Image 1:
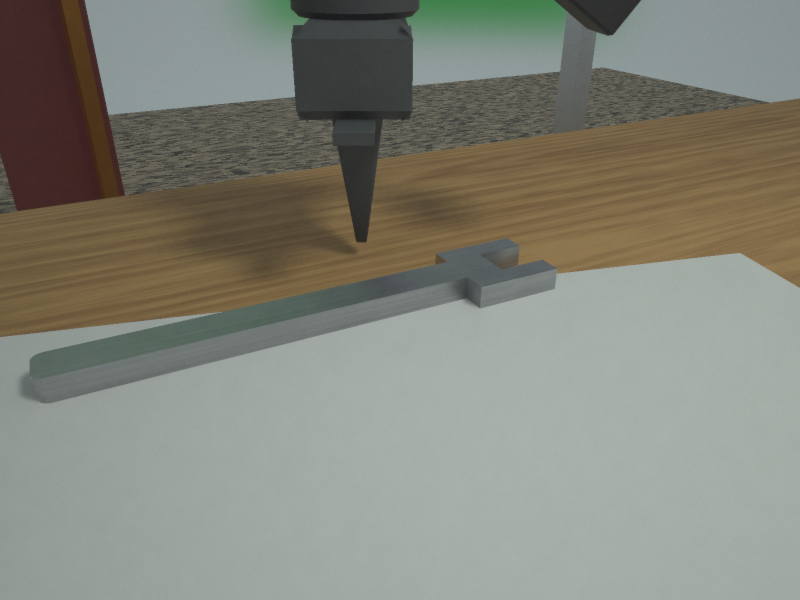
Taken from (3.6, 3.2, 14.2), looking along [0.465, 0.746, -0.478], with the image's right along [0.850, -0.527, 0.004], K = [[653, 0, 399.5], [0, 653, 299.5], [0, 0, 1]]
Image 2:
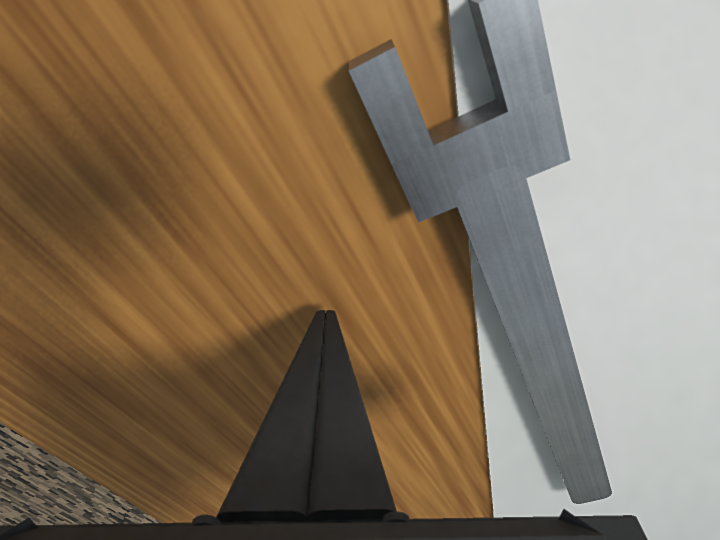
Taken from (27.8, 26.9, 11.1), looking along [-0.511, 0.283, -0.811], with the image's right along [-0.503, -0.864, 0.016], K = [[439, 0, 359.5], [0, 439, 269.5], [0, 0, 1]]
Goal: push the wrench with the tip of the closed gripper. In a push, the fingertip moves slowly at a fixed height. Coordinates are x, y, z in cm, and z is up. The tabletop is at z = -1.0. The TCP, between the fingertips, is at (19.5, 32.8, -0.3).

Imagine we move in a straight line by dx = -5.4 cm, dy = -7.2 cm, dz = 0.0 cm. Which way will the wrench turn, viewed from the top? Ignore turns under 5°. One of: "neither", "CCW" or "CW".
neither

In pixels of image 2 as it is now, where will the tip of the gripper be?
(574, 334)

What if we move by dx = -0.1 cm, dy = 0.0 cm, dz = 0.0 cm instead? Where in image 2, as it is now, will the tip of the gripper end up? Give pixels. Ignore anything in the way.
(328, 318)

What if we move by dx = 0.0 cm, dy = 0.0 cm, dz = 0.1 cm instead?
(326, 316)
